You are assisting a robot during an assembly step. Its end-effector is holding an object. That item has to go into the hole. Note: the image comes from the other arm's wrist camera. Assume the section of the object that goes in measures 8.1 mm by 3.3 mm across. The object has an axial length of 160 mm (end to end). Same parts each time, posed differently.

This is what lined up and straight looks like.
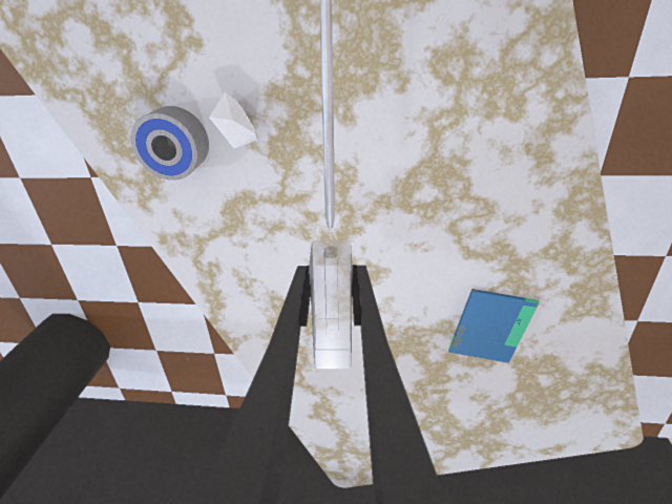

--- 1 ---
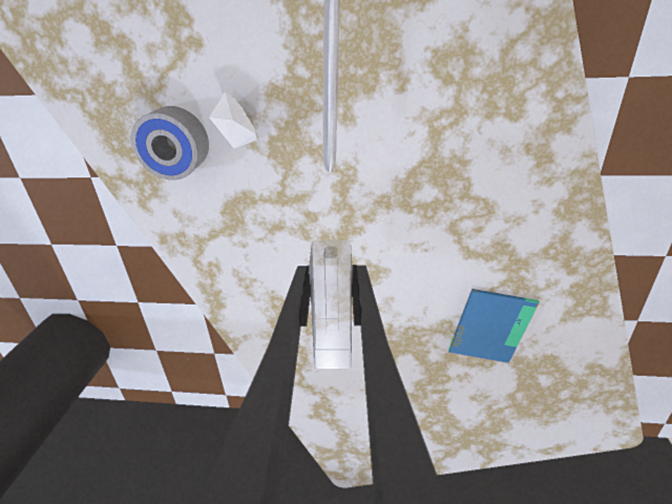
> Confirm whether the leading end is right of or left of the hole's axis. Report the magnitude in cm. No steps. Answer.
0.0 cm
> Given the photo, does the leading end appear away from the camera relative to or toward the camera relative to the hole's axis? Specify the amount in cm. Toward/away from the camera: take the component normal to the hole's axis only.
Away, 0.9 cm
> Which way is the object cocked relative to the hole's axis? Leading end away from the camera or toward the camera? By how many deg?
0 degrees
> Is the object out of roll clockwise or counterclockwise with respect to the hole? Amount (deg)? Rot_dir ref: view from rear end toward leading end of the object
Counterclockwise, 17 degrees
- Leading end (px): x=329, y=169
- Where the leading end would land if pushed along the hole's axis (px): x=330, y=241
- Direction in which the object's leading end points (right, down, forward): [-0.02, 0.89, 0.46]
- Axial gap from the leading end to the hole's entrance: 2.7 cm

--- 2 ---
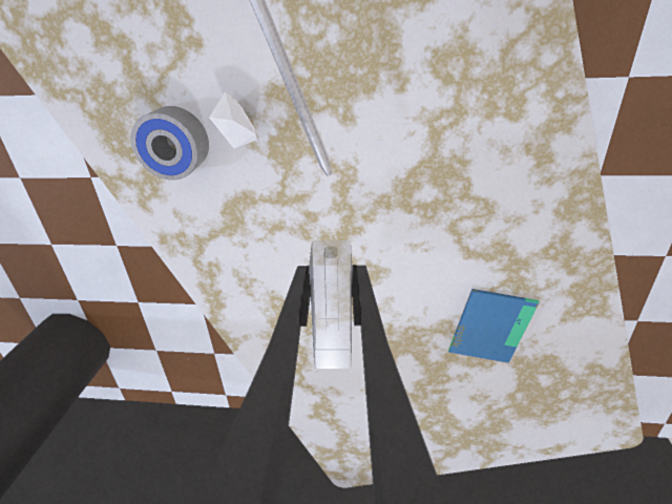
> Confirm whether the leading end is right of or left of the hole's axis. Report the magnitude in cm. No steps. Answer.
0.0 cm
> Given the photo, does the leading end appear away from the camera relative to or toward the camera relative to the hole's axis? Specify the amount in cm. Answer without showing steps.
0.0 cm
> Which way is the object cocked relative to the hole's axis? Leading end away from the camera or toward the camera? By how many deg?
Away, 6 degrees
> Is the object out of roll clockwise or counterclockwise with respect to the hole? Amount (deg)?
Counterclockwise, 3 degrees
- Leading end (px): x=328, y=172
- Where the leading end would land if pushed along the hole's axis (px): x=330, y=252
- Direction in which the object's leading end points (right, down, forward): [0.35, 0.77, 0.53]
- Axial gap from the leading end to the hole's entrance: 2.9 cm

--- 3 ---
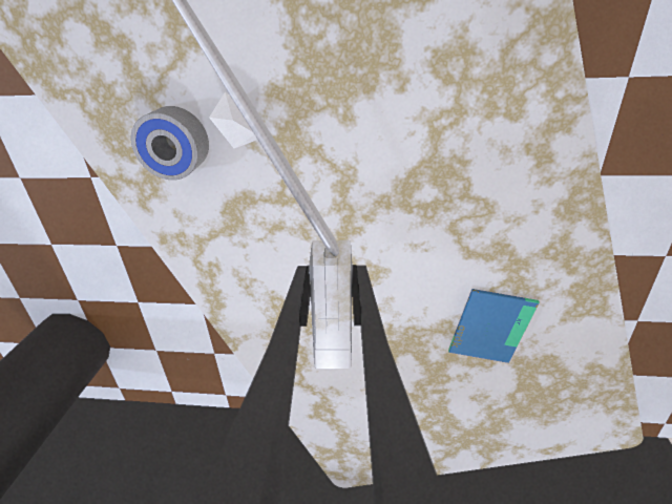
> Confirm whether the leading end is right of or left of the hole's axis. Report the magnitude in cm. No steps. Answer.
Right, 0.2 cm
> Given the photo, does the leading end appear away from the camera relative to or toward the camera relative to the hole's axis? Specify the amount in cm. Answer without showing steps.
Toward, 0.2 cm
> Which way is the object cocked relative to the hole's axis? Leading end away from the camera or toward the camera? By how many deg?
Toward, 2 degrees
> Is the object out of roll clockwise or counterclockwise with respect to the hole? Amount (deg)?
0 degrees
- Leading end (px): x=336, y=252
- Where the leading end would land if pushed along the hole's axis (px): x=336, y=254
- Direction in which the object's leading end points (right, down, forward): [0.49, 0.78, 0.38]
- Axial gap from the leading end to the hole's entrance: 0.1 cm

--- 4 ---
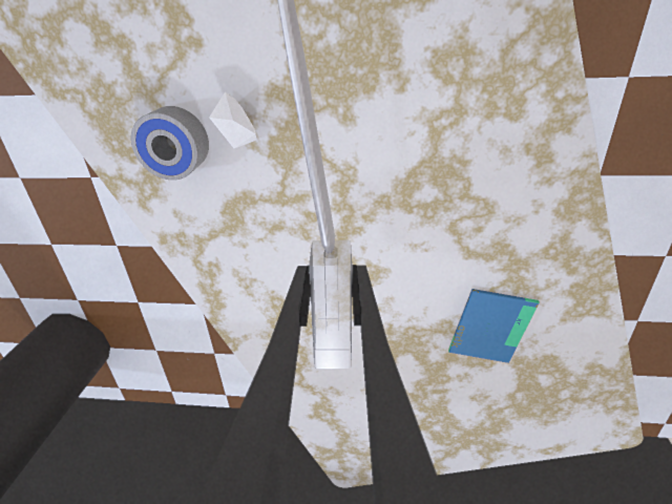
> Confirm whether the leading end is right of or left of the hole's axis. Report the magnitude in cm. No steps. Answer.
0.0 cm
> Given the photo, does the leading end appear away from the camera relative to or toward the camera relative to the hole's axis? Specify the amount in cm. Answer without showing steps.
Toward, 0.2 cm
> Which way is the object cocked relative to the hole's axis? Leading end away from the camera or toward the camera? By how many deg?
0 degrees
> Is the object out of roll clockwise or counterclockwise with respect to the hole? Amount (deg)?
Clockwise, 17 degrees
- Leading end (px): x=330, y=250
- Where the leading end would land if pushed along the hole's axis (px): x=330, y=254
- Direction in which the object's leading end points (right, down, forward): [0.15, 0.88, 0.45]
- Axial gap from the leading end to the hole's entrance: 0.2 cm

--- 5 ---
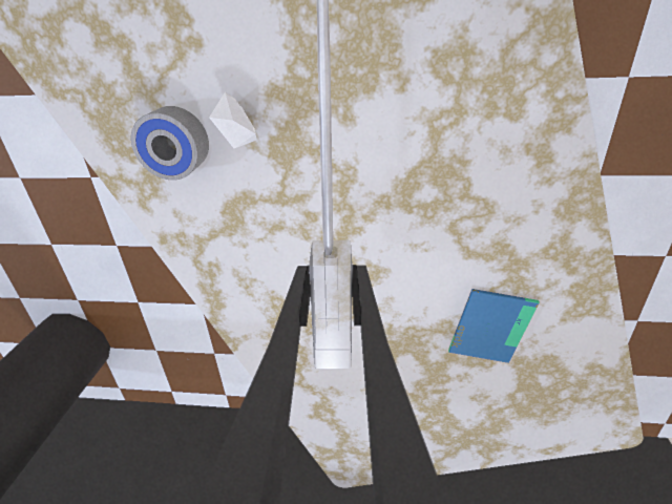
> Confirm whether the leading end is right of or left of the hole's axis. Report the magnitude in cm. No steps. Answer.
Left, 0.1 cm
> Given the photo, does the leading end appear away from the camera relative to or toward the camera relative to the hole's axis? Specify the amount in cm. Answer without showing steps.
Toward, 0.2 cm
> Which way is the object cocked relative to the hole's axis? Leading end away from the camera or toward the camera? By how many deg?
Away, 1 degree
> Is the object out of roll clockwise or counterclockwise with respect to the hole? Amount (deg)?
Counterclockwise, 5 degrees
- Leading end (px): x=328, y=251
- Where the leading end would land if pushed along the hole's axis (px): x=328, y=254
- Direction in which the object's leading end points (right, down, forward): [0.01, 0.88, 0.48]
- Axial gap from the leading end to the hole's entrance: 0.1 cm

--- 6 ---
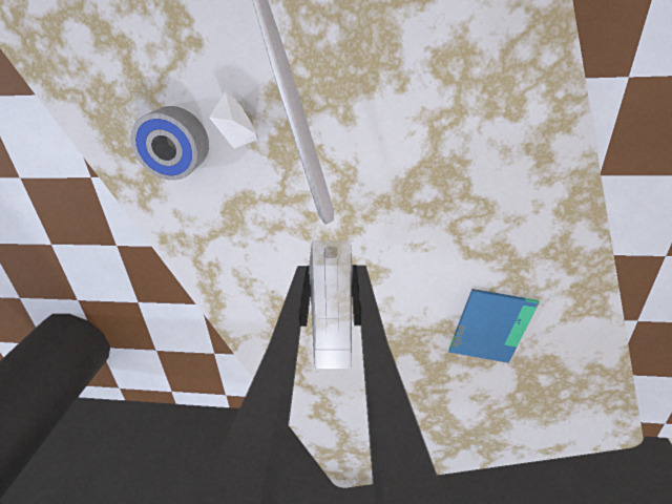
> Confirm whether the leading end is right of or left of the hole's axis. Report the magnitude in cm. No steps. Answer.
0.0 cm
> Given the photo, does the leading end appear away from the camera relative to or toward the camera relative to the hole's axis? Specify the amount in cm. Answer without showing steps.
Away, 2.6 cm
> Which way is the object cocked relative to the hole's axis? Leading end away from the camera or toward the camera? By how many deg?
Toward, 9 degrees
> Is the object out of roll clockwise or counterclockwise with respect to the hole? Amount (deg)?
Clockwise, 39 degrees
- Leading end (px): x=329, y=222
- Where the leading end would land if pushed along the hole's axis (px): x=329, y=223
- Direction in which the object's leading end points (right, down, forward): [0.29, 0.91, 0.31]
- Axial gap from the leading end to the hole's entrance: 0.1 cm

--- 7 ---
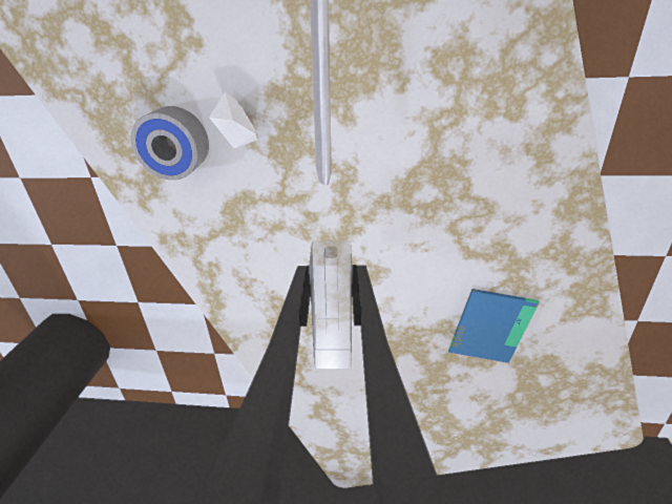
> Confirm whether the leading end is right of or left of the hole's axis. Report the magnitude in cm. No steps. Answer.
Left, 0.2 cm
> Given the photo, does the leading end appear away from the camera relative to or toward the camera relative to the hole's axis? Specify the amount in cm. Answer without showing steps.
0.0 cm
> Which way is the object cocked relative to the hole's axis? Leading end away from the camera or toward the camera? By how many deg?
0 degrees
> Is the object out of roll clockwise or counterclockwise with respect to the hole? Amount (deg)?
Counterclockwise, 24 degrees
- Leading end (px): x=323, y=183
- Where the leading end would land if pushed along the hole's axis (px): x=325, y=252
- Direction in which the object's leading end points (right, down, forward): [0.01, 0.89, 0.46]
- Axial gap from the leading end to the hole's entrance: 2.6 cm
